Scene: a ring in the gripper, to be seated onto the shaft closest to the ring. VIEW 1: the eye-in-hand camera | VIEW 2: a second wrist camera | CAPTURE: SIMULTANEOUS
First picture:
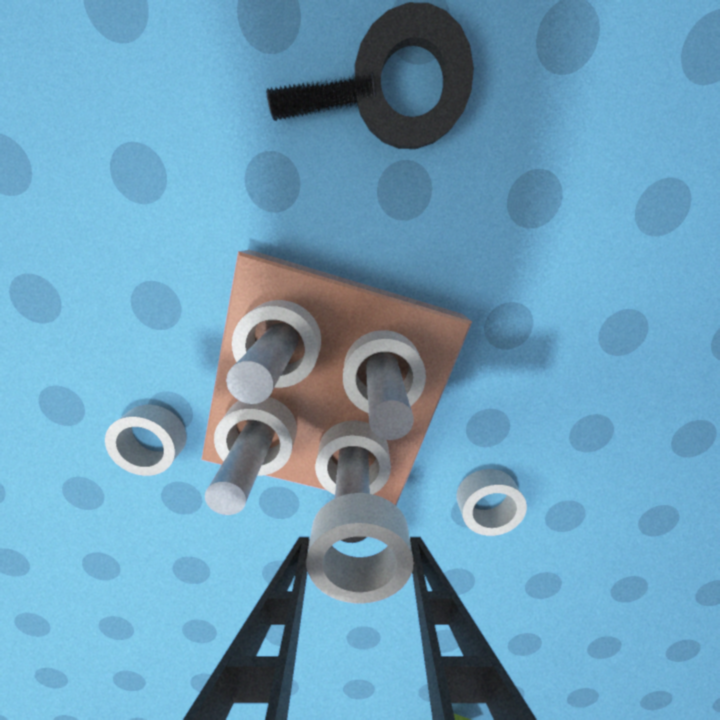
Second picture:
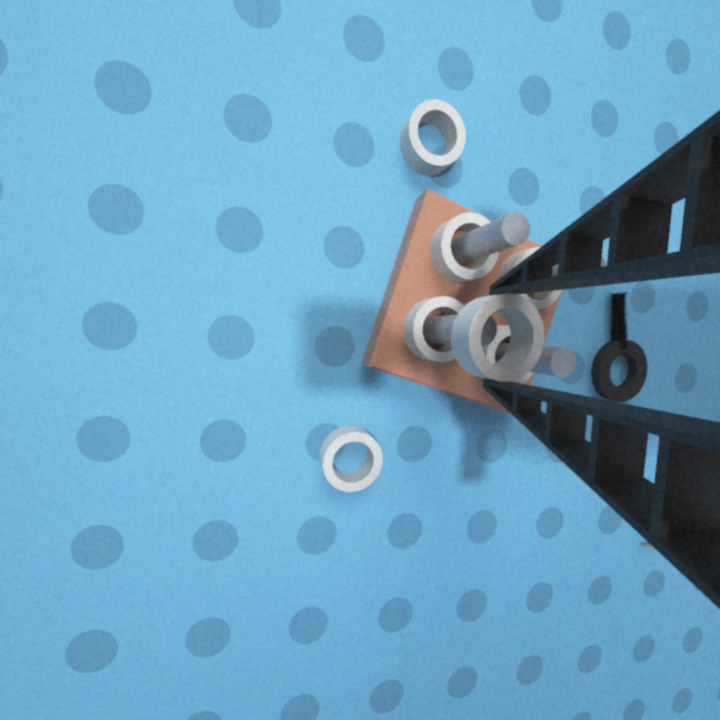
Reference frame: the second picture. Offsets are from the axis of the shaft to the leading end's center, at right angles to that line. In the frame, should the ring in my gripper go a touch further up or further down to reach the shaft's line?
up
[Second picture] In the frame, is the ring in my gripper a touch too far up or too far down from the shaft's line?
down
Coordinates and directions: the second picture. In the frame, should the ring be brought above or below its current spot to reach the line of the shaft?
Above
